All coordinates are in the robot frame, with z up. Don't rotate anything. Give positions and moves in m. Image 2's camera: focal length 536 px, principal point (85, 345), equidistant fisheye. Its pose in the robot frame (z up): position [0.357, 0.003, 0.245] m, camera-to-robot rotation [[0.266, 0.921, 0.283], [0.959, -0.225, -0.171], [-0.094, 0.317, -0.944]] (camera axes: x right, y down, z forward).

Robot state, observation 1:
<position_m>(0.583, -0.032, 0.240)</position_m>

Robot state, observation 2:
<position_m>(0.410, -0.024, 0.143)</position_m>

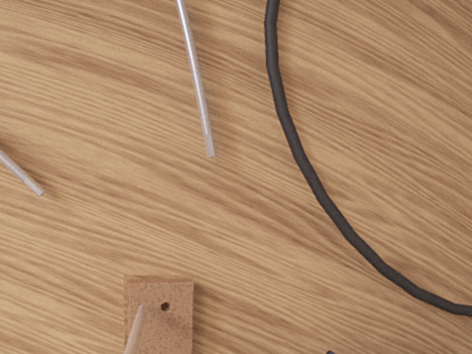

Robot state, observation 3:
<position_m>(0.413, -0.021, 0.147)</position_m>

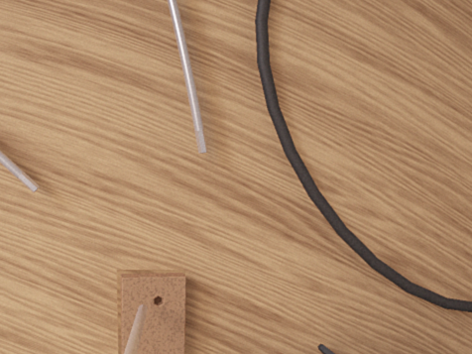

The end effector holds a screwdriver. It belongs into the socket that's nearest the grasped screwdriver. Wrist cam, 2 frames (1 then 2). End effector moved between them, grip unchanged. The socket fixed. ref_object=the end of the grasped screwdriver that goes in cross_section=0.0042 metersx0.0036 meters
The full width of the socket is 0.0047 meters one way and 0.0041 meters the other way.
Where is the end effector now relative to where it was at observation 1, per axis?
(-0.170, 0.011, -0.093)
